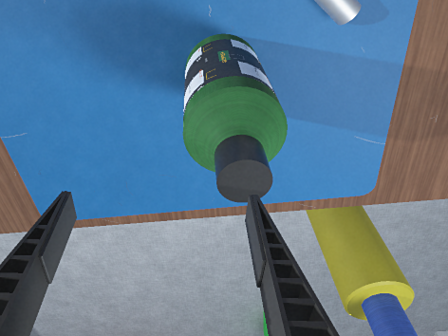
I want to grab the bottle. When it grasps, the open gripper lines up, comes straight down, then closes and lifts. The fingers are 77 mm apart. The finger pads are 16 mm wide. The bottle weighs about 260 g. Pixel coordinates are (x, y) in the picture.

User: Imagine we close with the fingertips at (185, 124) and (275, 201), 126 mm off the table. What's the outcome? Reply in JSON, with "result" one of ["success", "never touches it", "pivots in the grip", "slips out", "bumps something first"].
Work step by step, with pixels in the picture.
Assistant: Way in: clear.
The fingers overlap it by 22 mm from their tips.
Width at the pads: 27 mm
Once gripped, the pads press on it head-on.
Weight: about 260 g
Center of mass: (228, 102), 7 mm horizontally from the middle of where it's gripped
The pads can hold that.
Answer: {"result": "success"}
